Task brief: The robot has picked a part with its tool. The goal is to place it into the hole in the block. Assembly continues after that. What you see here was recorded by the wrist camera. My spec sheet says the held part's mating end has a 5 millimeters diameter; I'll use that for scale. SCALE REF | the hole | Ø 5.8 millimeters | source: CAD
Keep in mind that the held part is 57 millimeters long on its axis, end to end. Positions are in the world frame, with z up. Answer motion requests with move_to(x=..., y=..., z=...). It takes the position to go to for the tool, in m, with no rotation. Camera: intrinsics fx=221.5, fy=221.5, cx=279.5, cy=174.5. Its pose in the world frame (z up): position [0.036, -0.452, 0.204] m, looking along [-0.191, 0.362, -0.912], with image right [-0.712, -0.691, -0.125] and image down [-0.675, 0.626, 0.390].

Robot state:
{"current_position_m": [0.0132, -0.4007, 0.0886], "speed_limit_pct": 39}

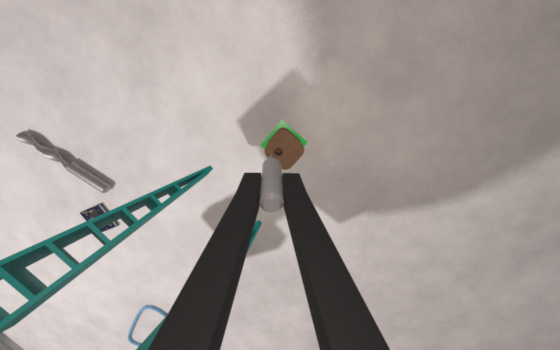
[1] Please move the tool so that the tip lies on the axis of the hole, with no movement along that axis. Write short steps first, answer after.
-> Now at [0.0132, -0.4007, 0.0886]
Move by [-0.0028, -0.0035, -0.0006]
x: 0.0132 - 0.0028 = 0.0104
y: -0.4007 - 0.0035 = -0.4042
z: 0.0886 - 0.0006 = 0.0880
Answer: move_to(x=0.0104, y=-0.4042, z=0.0880)
